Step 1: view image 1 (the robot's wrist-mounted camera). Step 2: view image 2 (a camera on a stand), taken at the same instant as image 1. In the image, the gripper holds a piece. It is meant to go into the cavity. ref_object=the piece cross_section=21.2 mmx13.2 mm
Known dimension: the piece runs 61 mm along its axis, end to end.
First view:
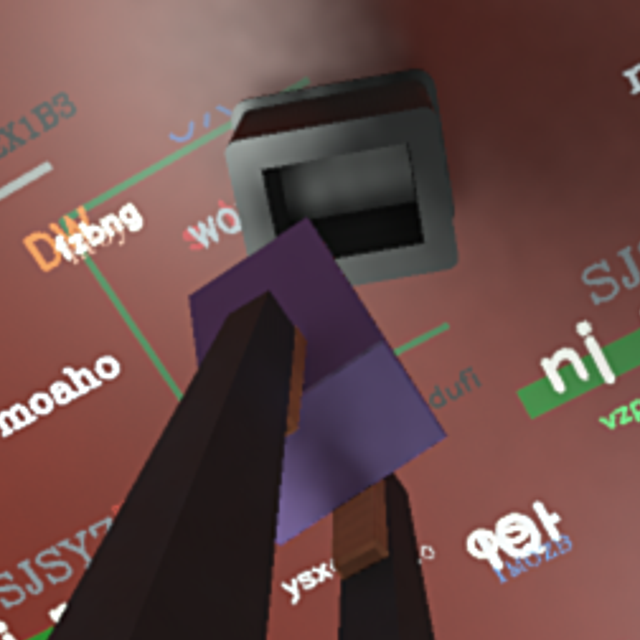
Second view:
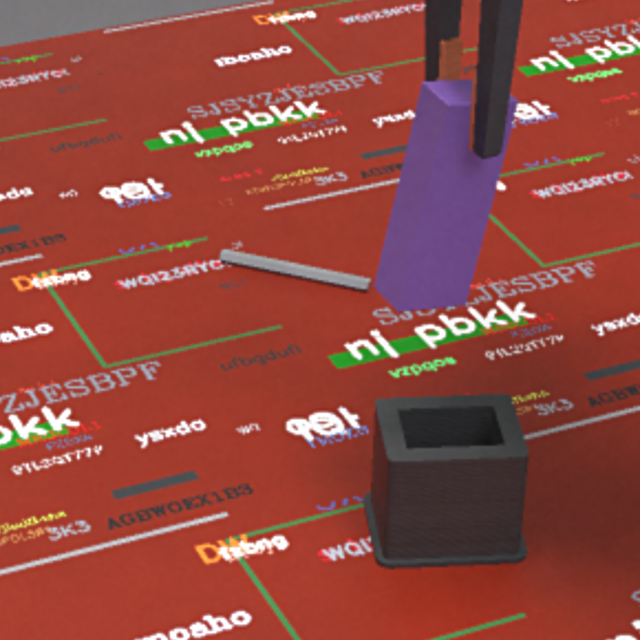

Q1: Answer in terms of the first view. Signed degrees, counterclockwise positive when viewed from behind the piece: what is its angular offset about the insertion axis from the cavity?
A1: +22

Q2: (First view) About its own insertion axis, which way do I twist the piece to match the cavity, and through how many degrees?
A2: Clockwise, through 22 degrees.

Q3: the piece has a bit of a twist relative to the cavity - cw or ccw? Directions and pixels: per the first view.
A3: ccw

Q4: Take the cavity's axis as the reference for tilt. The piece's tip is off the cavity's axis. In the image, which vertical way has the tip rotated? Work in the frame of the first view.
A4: Down

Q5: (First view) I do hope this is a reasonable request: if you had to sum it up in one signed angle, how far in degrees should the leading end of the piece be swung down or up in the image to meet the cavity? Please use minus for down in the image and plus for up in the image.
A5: +3°

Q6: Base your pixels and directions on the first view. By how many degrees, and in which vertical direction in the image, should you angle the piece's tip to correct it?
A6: 3° up

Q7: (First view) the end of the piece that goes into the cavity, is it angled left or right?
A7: left

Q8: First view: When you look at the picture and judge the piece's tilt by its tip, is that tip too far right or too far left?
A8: The tip is too far left.

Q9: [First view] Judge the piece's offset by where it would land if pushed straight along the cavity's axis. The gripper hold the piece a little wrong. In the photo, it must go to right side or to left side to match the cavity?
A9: Right side

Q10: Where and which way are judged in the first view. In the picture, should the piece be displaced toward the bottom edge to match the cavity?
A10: No
